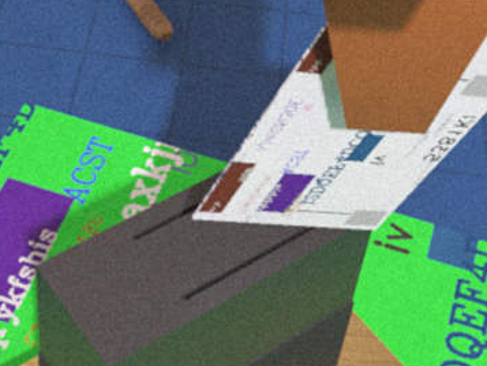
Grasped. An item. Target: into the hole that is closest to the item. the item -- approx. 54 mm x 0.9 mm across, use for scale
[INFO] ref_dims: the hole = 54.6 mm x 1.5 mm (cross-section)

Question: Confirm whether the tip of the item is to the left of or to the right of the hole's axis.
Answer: right
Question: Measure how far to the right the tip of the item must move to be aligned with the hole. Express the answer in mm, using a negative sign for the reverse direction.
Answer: -4
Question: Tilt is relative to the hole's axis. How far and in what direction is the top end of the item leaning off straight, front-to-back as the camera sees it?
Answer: 1.9° toward the camera
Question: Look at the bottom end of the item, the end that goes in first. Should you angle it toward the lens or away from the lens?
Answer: toward
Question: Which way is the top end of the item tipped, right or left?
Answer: It's tipped right.
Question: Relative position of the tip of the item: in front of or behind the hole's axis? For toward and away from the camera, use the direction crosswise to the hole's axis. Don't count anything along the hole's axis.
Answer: behind
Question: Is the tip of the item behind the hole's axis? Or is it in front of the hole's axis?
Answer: behind
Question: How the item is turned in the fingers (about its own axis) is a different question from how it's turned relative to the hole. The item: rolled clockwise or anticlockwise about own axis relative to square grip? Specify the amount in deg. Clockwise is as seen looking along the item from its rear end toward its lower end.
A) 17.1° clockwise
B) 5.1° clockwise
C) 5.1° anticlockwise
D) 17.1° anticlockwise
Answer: D
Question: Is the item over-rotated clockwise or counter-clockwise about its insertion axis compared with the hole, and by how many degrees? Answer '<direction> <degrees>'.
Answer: clockwise 25.0
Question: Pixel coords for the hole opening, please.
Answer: (265, 252)
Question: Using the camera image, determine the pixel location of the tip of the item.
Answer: (286, 223)
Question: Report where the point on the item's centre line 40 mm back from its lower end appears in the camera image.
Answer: (355, 139)
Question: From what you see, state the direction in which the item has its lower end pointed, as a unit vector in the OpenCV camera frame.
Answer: [-0.32, 0.61, 0.72]
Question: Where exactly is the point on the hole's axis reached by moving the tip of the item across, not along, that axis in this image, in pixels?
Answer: (269, 234)
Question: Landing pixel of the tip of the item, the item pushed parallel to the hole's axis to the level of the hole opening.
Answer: (282, 241)
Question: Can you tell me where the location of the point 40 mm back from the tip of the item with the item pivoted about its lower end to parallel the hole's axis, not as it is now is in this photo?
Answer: (306, 120)
